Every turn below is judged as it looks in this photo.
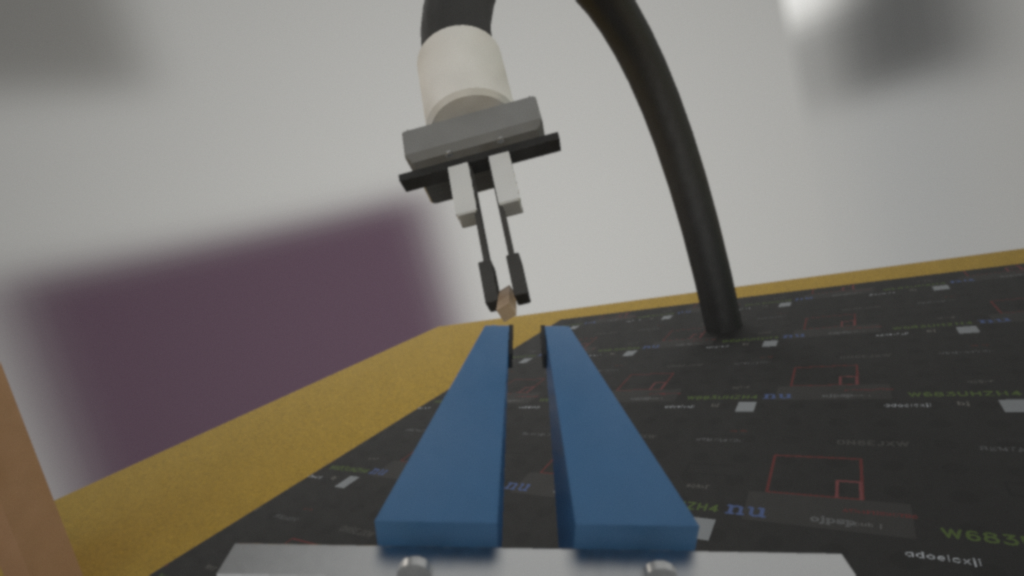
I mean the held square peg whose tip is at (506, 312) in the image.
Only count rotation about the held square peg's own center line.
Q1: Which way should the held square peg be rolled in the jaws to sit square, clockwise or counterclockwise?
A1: Clockwise
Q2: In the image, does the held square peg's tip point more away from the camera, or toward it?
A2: Toward
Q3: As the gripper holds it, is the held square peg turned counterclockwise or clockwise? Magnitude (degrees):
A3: Counterclockwise, 17.6 degrees
